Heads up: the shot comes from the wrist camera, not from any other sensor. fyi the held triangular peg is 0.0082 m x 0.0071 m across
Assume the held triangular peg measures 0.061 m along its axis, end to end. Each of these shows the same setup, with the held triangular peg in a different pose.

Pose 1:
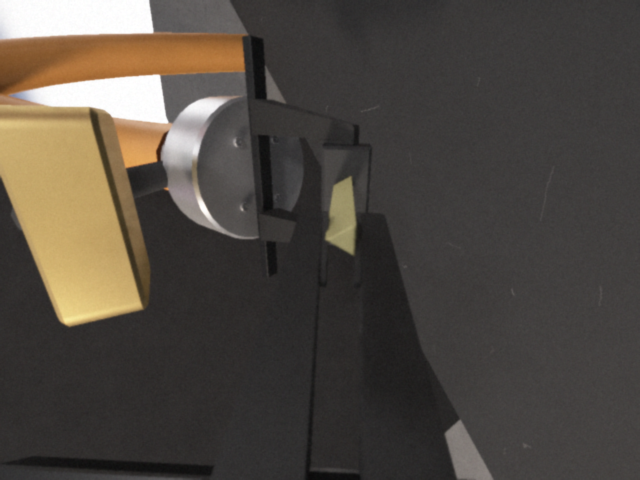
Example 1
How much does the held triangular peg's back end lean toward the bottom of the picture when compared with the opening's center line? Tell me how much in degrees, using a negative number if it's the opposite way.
0
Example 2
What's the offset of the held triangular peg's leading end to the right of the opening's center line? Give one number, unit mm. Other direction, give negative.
0.0
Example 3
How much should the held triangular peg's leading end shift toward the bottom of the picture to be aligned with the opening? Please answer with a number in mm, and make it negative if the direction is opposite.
0.0
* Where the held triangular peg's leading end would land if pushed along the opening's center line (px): [345, 185]

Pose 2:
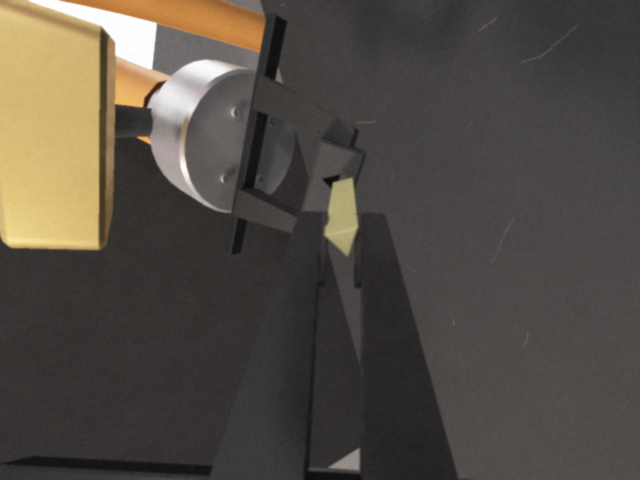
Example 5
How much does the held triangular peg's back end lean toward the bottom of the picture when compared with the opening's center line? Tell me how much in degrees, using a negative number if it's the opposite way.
1
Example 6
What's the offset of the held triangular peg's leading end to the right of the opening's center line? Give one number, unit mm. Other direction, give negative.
4.9
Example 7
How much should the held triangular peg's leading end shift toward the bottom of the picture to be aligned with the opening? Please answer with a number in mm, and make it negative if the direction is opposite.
-0.6
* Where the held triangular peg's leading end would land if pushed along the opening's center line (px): [343, 183]

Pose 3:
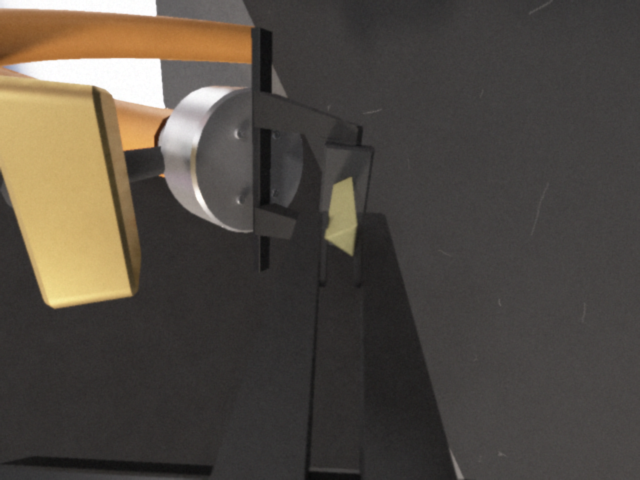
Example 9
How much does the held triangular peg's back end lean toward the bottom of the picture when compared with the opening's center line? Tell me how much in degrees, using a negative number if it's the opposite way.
0
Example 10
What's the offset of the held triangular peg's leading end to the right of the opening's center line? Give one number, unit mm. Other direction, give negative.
0.0
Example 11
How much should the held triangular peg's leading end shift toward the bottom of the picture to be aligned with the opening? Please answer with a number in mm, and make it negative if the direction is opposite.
0.0
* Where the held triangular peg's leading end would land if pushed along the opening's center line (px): [344, 185]

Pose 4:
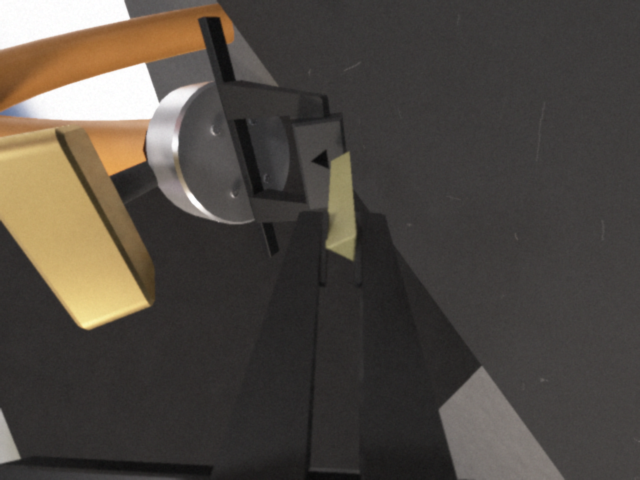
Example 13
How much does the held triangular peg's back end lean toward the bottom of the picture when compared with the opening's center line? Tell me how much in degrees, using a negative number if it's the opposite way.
5
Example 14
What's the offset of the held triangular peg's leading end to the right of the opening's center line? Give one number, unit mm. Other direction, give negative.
8.7
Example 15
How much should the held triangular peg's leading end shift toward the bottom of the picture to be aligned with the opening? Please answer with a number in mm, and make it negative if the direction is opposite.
1.0
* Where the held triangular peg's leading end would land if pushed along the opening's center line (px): [342, 157]
